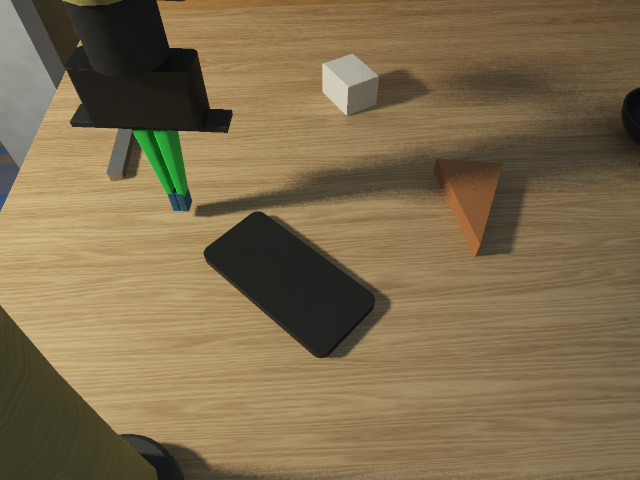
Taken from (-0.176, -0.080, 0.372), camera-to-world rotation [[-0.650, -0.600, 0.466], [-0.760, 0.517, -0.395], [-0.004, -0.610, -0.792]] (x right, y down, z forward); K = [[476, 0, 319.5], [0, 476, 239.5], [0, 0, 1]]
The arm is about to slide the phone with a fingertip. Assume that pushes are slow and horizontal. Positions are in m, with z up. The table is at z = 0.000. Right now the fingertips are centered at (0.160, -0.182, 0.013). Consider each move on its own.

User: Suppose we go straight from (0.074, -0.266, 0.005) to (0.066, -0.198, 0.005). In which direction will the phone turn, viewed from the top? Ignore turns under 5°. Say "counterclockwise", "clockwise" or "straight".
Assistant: counterclockwise

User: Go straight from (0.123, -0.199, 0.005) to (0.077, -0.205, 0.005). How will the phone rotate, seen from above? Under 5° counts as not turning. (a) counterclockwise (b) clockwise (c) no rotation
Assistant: c

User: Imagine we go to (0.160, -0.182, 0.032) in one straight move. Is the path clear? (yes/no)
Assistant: yes
